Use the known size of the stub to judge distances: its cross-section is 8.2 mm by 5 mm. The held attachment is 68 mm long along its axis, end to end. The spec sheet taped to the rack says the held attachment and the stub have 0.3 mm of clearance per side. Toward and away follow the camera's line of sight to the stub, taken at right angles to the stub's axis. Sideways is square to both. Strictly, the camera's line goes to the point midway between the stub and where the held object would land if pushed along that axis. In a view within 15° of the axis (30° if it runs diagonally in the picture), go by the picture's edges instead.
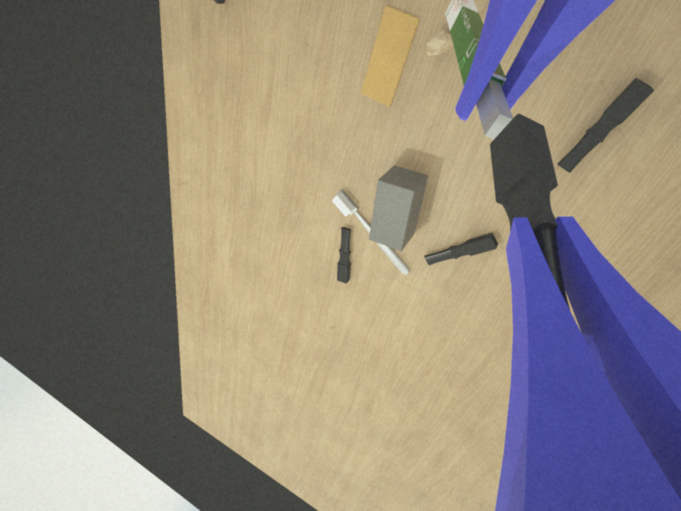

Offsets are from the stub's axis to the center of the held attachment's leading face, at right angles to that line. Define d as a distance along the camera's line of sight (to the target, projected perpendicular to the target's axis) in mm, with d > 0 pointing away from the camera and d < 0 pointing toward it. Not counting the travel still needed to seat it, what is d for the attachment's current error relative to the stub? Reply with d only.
-2.5
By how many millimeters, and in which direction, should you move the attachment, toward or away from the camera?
2.5 mm away from the camera
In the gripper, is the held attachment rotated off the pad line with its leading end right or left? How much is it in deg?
5 degrees right
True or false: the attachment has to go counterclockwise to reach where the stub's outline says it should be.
True.
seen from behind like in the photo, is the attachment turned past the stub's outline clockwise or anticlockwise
clockwise
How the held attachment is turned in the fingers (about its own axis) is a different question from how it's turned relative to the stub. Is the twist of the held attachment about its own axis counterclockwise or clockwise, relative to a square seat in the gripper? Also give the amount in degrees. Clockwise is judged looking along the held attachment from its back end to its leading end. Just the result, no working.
28 degrees clockwise
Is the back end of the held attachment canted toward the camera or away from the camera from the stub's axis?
away
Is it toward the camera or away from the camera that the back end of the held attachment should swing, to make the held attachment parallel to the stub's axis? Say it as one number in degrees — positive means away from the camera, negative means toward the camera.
-4
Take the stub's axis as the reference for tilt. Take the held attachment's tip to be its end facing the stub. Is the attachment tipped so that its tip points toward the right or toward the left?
Its tip points toward the right.
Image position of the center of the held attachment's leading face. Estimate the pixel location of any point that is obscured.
(516, 135)
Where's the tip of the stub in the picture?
(499, 127)
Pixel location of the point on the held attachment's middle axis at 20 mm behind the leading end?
(524, 182)
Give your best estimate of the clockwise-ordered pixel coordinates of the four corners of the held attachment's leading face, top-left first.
(517, 112), (545, 125), (514, 156), (488, 144)
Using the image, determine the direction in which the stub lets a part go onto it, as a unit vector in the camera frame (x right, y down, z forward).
[0.09, -0.73, 0.68]
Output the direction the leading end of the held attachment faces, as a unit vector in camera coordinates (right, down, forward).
[0.14, -0.80, 0.59]
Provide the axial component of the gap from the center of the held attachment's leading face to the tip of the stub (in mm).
11.1
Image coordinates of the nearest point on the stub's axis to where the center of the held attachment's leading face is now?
(505, 147)
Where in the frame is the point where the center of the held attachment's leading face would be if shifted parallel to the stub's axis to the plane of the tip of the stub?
(508, 116)
